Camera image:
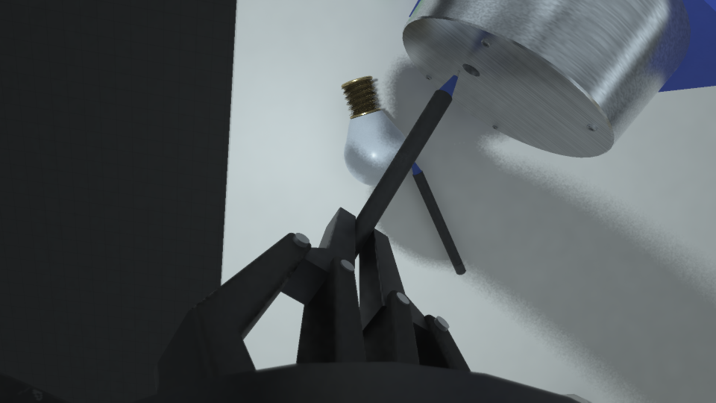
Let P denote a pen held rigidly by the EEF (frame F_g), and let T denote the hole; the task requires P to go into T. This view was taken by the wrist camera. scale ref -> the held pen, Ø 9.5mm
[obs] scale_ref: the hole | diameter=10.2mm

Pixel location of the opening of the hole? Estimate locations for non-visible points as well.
(471, 70)
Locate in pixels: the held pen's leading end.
(459, 70)
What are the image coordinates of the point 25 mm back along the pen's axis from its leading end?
(434, 110)
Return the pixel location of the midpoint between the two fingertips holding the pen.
(357, 232)
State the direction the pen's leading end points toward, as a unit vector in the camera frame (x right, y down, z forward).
[0.53, -0.84, 0.13]
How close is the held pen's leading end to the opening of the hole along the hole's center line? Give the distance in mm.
4 mm
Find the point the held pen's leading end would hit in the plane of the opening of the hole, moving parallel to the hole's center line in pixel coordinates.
(463, 64)
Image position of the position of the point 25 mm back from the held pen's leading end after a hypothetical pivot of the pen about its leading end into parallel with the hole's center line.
(429, 113)
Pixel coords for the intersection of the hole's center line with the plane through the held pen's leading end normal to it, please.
(466, 76)
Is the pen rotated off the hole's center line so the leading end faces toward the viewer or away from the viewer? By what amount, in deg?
17° away
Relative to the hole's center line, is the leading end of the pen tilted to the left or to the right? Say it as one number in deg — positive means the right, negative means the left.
-3
